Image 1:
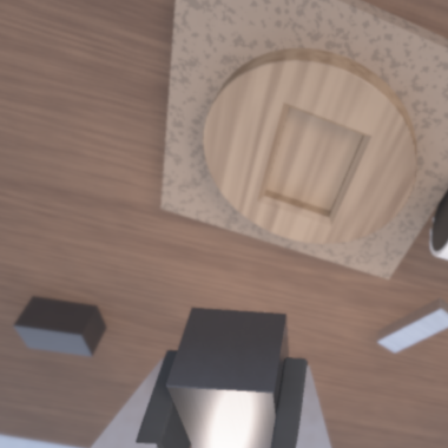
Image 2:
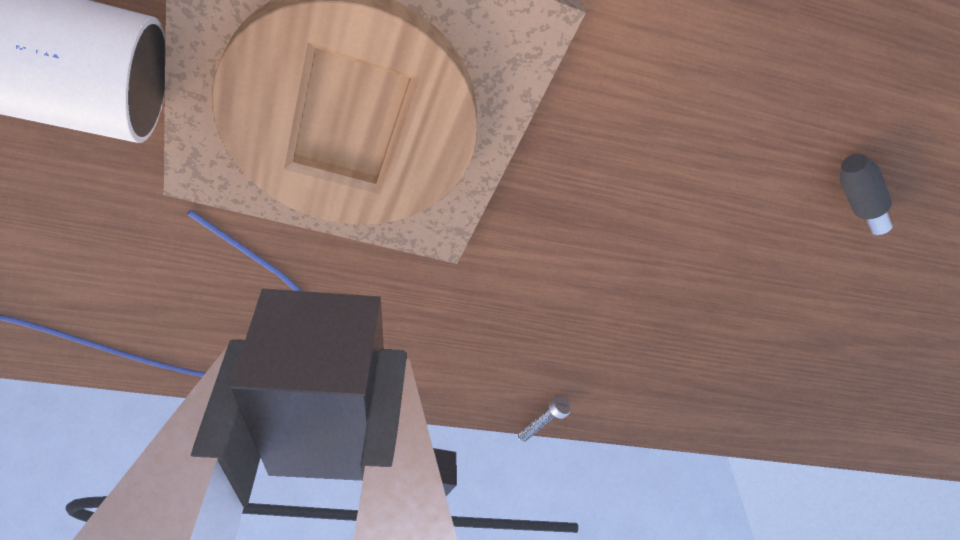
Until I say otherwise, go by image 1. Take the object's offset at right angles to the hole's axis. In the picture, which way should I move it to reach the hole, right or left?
right

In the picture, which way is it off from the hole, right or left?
left

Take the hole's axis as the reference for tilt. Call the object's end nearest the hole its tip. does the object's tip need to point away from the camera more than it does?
no

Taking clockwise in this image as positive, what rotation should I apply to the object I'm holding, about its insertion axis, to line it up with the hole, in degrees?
+16°

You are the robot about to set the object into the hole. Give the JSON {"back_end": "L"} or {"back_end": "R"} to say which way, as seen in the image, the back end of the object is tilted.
{"back_end": "R"}

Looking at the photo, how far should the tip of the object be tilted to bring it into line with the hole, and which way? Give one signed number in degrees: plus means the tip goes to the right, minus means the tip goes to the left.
2°
